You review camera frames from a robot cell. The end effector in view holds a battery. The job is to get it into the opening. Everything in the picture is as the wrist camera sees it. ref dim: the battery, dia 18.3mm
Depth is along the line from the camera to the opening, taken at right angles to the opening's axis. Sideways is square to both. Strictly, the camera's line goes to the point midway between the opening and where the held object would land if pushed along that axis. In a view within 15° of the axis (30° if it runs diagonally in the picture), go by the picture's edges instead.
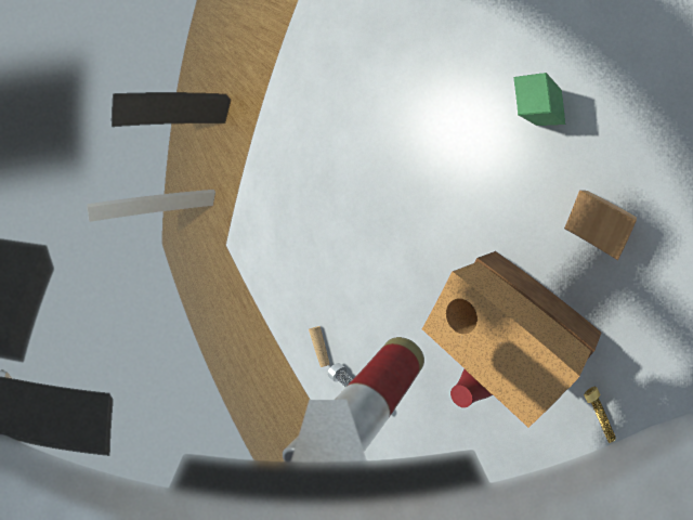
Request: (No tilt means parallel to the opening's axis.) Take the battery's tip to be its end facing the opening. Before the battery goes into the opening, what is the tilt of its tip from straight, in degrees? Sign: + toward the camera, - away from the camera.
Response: -8°

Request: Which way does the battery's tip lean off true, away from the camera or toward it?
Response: Away

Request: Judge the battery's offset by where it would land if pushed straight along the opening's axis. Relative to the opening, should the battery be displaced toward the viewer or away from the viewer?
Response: Toward the viewer

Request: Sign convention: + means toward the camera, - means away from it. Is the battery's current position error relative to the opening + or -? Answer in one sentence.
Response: The error is -.

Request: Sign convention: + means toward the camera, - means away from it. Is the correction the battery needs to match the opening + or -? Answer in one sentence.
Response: The correction is +.

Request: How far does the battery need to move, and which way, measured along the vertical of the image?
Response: 2.6 mm toward the top

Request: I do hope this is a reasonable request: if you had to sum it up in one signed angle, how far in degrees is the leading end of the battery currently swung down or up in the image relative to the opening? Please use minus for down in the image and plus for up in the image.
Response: +16°

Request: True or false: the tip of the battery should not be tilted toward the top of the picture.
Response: True

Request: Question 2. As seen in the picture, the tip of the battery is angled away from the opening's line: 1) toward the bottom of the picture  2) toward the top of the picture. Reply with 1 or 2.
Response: 2
